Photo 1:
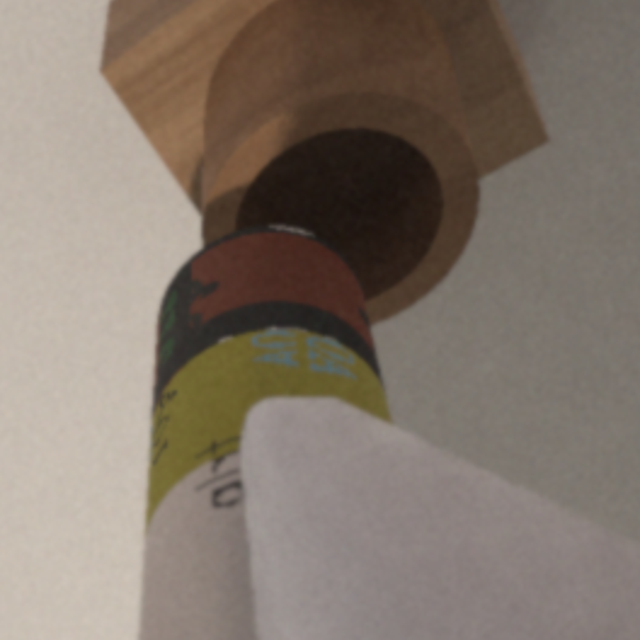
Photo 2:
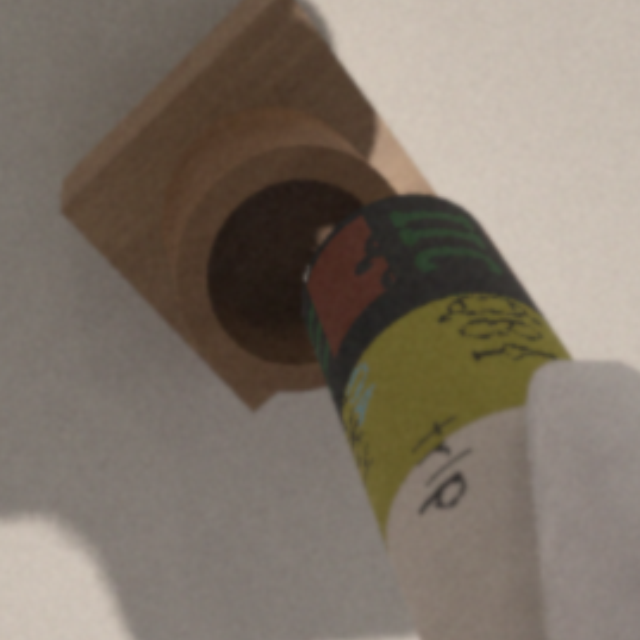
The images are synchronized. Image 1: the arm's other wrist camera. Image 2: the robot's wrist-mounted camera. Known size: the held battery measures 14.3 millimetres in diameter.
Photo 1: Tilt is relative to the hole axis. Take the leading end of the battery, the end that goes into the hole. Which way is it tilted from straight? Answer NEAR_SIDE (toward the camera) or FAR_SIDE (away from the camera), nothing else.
FAR_SIDE
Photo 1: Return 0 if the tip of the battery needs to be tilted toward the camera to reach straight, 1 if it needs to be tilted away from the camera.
0
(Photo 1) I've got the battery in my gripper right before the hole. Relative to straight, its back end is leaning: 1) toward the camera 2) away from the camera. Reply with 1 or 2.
1
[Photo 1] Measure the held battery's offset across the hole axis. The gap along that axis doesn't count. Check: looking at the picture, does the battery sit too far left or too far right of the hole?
Too far left
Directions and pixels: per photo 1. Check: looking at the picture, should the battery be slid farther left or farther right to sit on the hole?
Farther right
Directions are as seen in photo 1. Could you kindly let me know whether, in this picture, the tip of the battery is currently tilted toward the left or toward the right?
The tip is tilted toward the left.
